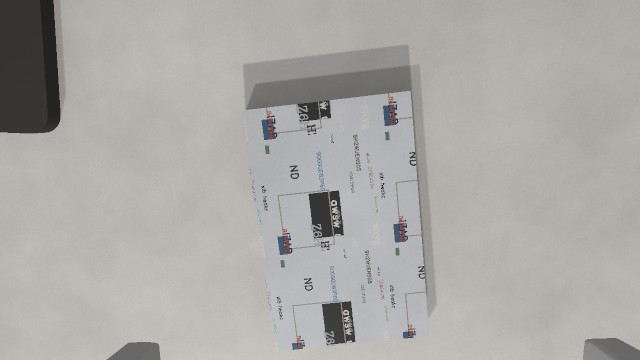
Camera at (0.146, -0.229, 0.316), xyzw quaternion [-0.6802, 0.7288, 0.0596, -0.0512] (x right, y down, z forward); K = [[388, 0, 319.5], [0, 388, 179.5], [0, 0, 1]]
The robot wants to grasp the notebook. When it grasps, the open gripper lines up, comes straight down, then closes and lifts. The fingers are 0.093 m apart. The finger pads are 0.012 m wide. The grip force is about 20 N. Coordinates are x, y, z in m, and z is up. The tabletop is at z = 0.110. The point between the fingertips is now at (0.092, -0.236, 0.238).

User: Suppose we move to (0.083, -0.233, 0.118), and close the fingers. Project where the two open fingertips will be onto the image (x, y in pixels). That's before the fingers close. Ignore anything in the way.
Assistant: (250, 239) and (426, 237)

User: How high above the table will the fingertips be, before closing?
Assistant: 0.008 m

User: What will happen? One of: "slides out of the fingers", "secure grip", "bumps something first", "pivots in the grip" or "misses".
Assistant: secure grip
